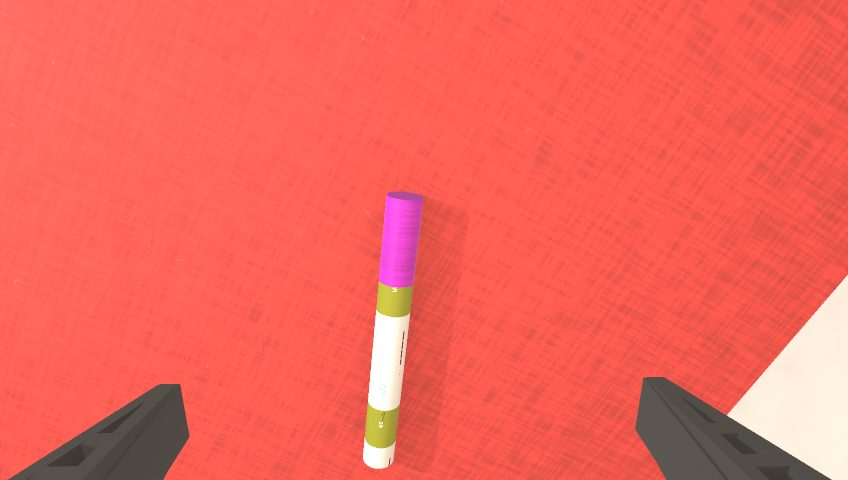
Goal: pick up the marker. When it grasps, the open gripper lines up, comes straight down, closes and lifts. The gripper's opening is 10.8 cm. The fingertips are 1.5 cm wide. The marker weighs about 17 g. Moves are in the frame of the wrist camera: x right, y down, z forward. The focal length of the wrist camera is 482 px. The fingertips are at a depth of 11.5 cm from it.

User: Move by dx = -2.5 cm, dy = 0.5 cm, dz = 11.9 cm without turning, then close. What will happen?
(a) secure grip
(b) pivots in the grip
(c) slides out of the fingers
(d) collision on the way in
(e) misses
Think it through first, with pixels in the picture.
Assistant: Open fingertips: (256, 334) and (479, 331)
Their height above the table: 0.4 cm
Way in: clear.
The fingers overlap it by 1.2 cm from their tips.
Width at the pads: 1.6 cm
Once gripped, the pads press on it head-on.
Weight: about 17 g
Center of mass: (390, 337), 0.1 cm horizontally from the middle of where it's gripped
The pads can hold that.
Answer: a

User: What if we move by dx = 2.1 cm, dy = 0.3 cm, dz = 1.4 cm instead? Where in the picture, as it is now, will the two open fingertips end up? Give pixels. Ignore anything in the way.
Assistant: (292, 404) and (694, 398)

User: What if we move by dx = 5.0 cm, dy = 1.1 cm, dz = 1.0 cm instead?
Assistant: (398, 440) and (810, 433)
